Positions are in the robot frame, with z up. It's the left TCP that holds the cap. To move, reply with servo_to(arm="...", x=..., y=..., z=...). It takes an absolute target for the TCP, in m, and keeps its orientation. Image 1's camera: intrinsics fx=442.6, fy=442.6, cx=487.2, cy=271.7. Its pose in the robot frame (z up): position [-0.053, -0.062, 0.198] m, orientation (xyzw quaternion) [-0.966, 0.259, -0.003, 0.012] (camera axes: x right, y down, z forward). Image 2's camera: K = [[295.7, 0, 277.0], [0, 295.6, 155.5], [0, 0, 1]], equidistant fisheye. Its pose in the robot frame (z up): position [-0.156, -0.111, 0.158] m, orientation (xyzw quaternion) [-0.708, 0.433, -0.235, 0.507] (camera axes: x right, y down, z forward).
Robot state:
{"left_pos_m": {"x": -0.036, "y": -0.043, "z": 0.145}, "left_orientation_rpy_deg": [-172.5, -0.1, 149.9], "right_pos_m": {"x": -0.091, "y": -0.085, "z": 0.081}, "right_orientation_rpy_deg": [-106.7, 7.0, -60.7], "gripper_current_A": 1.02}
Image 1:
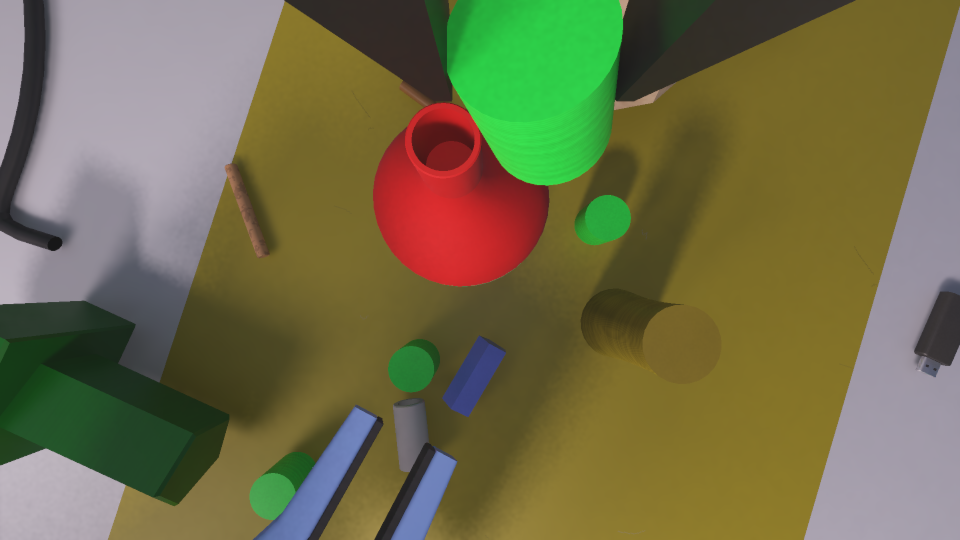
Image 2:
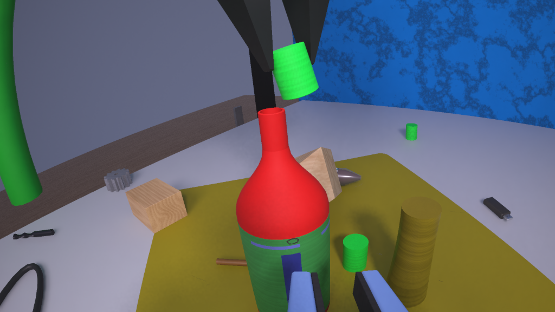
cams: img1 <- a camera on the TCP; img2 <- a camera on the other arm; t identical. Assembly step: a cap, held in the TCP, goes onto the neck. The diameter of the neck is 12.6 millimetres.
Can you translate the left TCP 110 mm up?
servo_to(arm="left", x=-0.036, y=-0.043, z=0.255)
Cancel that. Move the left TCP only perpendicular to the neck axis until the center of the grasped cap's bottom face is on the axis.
servo_to(arm="left", x=-0.050, y=-0.035, z=0.145)
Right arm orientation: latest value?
[-106.7, 7.0, -60.7]
